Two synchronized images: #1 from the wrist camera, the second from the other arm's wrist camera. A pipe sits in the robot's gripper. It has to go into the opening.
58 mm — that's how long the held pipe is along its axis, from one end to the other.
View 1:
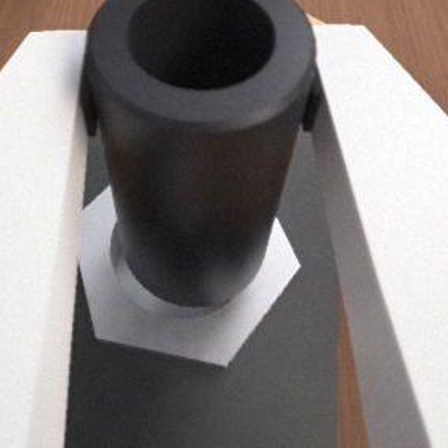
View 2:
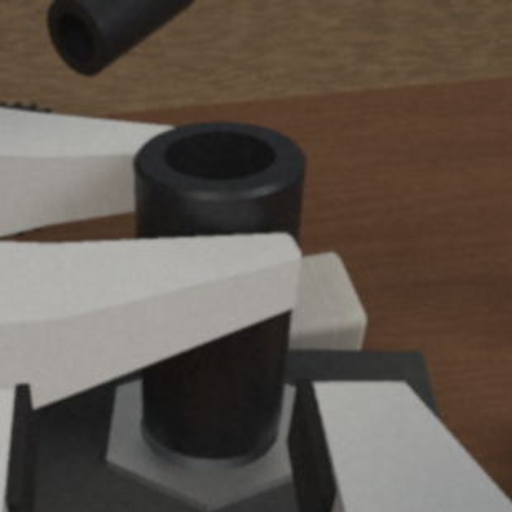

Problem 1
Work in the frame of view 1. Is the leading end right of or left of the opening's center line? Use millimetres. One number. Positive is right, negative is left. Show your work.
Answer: Leading end at (194, 232), opening at (181, 243)
Gap along the axis ≈ 5.6 mm
Pushed straight in, it lands at (193, 243)
Its miss has a component of 11.8 px right
Scale that way ≈ 4.66 px/mm
Offset = 11.8 / 4.66 = 2.5 mm
Answer: 2.5
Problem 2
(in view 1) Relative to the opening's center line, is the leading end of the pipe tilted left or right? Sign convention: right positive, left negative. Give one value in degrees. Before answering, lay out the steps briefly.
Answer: Leading end at (194, 232)
50 mm back along its center line: (199, 75)
If it were straight, that would be at (199, 75)
The difference has a component of 0.0 px left
At about 7.09 px/mm, that's 0.0 / 7.09 = 0.0 mm
Its back end leans asin(0.0 / 50) = 0° that way
Answer: 0
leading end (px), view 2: (211, 412)
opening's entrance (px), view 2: (209, 424)
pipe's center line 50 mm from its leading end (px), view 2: (217, 199)
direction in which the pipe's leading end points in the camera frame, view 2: [0.04, 0.74, 0.67]
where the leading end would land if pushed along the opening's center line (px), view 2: (211, 431)
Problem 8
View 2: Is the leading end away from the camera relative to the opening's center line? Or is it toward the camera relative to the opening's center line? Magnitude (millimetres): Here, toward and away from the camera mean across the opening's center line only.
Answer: toward, 2.5 mm
